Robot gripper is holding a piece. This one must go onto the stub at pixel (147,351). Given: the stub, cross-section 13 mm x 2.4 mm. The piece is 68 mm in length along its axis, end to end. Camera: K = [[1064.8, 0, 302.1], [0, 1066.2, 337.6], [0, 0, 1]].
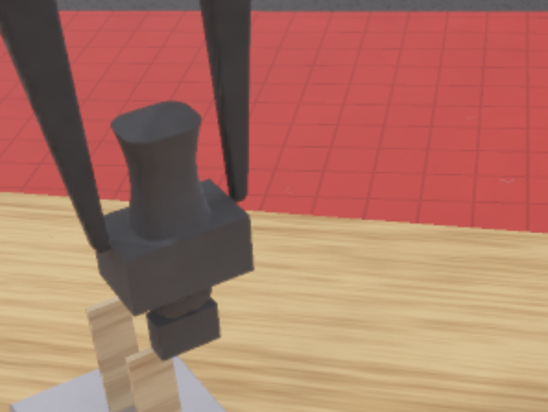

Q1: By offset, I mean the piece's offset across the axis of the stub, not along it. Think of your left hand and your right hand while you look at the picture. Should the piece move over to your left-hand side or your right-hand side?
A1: It should move over to the left-hand side.
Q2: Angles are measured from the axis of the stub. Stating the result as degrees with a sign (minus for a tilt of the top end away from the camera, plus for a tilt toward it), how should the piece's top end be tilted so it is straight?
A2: -2°
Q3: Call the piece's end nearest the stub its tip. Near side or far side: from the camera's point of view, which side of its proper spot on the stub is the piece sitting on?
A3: Near side
